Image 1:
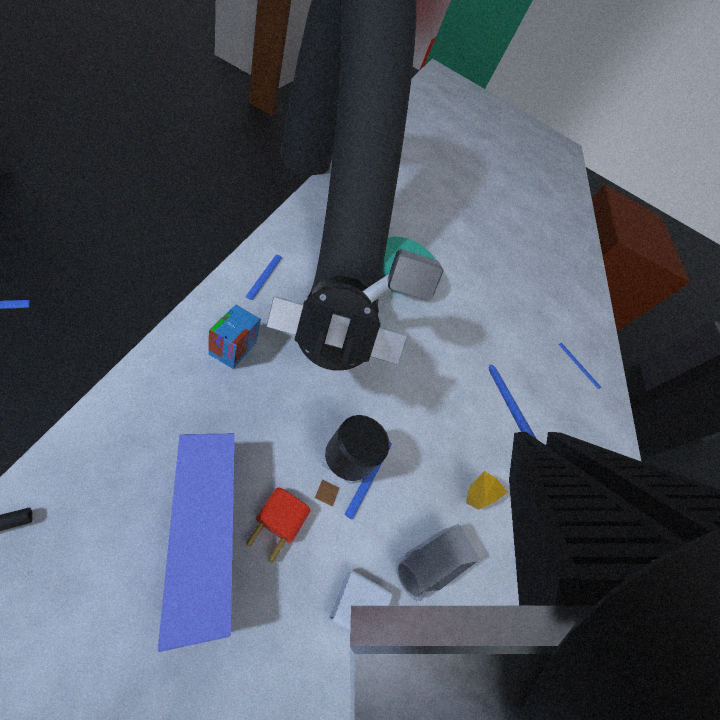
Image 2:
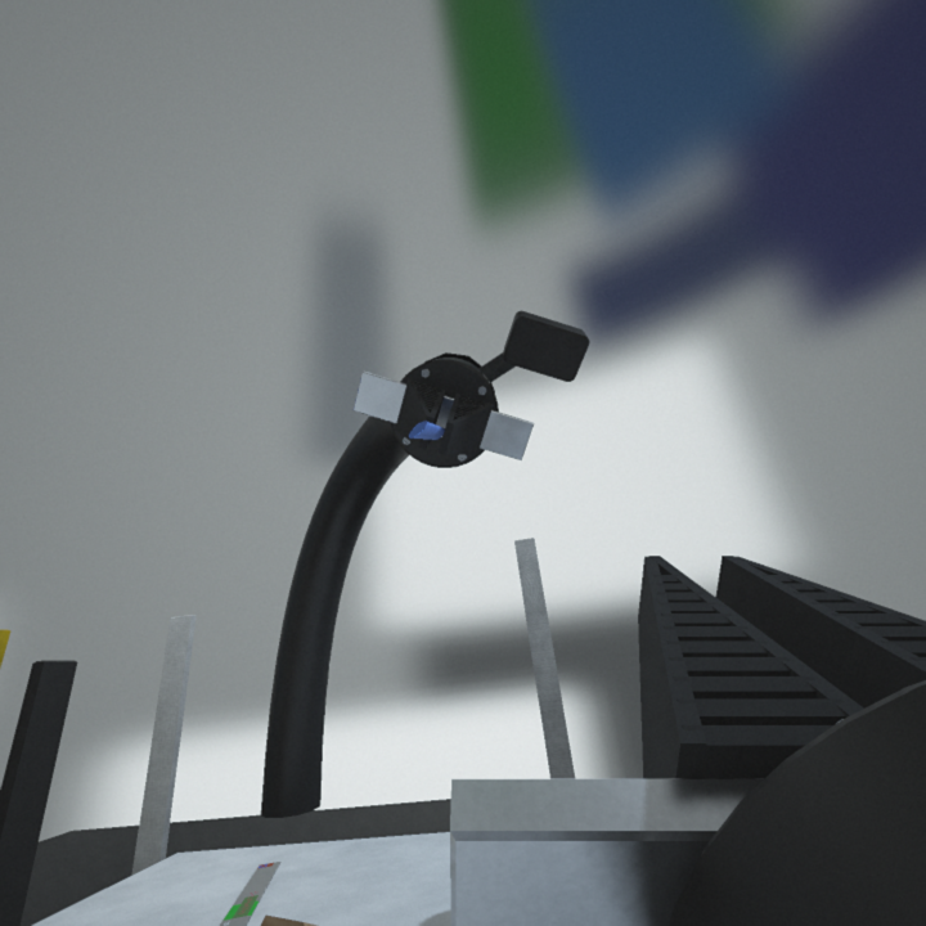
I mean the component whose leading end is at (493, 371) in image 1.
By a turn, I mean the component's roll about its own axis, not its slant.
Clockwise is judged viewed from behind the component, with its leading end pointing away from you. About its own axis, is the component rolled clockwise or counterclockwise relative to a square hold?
counterclockwise
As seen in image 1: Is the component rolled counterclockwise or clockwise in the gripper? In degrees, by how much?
counterclockwise, 32 degrees
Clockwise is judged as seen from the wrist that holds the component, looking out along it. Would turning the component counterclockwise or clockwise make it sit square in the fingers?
clockwise
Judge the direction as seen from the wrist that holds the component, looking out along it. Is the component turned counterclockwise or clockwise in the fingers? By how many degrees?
counterclockwise, 32 degrees
